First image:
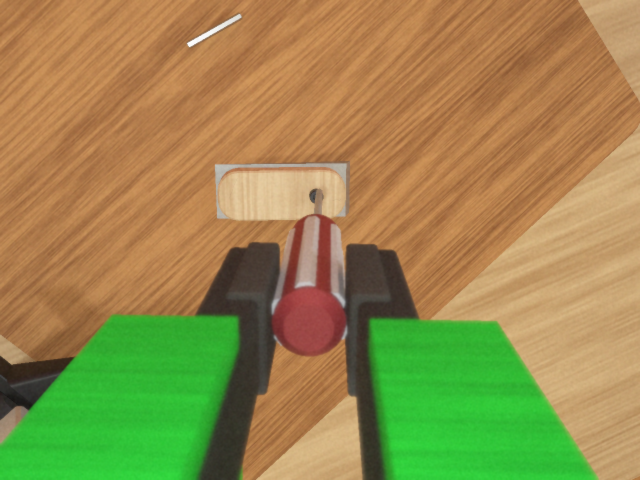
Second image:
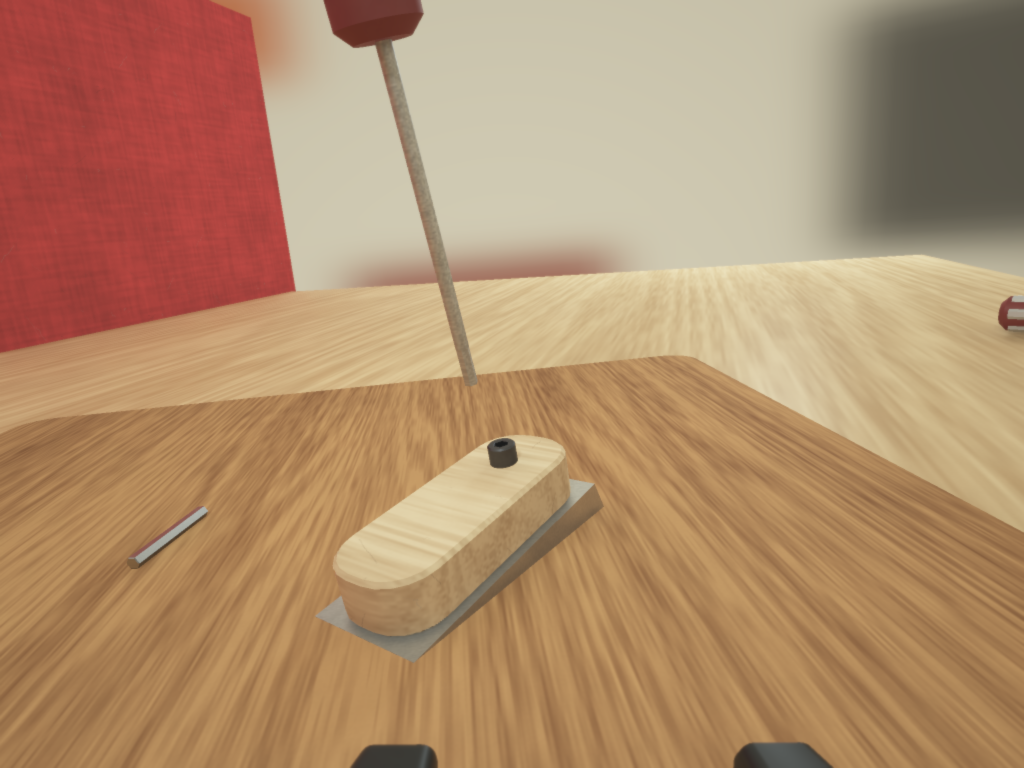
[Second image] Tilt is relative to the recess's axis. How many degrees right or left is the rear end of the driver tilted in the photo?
3° left.
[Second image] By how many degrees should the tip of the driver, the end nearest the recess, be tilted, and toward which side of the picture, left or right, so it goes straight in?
3° to the left
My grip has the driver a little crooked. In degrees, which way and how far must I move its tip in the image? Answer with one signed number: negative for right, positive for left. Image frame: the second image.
3°
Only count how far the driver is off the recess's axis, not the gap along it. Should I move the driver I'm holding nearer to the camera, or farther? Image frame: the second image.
I should move it nearer.
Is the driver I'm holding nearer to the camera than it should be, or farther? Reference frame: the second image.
It's farther than it should be.
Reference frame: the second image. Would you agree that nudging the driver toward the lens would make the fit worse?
No
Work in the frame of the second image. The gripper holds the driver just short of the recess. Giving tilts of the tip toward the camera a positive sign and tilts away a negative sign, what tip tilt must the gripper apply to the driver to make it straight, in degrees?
+5°
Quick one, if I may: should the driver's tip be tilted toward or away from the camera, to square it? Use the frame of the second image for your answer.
Toward
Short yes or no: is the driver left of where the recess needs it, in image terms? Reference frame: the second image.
Yes
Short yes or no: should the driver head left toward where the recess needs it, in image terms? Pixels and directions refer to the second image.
No
